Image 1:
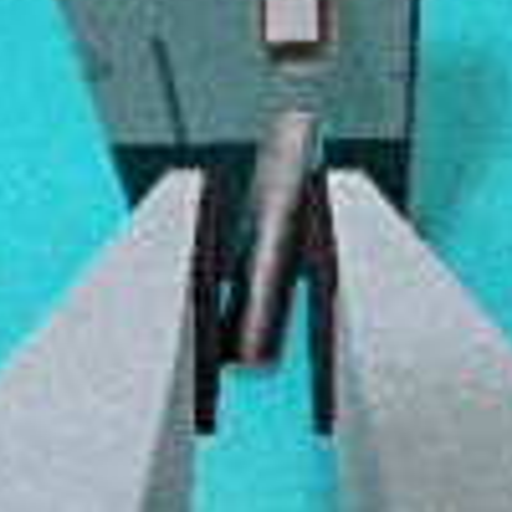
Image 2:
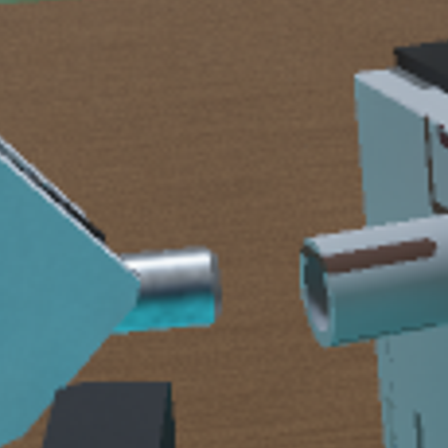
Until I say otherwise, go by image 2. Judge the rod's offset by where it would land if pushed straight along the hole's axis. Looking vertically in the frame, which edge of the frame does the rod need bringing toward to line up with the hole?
The bottom edge
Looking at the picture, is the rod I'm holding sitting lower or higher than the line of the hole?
higher
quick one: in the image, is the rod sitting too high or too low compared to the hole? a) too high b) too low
a
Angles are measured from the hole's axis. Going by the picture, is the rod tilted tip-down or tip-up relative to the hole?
tip-down
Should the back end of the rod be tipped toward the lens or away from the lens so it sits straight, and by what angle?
Toward the lens, 10°
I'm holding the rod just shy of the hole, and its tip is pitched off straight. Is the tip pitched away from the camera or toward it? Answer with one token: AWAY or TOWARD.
TOWARD
